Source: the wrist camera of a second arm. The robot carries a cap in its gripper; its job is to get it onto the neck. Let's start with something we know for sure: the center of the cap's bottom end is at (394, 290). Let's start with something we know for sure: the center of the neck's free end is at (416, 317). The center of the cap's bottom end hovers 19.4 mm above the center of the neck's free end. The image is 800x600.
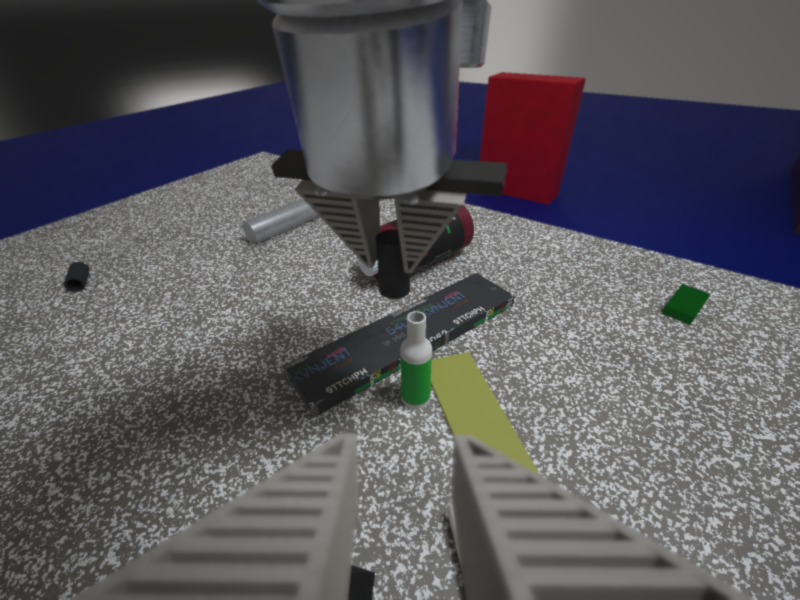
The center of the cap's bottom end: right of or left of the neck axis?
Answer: Left
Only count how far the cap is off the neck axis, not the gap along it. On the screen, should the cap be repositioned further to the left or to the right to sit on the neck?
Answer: It should be repositioned further to the right.
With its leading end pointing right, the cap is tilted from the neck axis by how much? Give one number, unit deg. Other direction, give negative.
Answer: 0.2
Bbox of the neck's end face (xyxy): [406, 311, 426, 323]
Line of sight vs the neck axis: 50.1 degrees
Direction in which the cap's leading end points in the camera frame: [0.04, 0.79, 0.61]
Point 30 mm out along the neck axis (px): (416, 270)
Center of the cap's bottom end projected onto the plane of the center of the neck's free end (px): (395, 318)
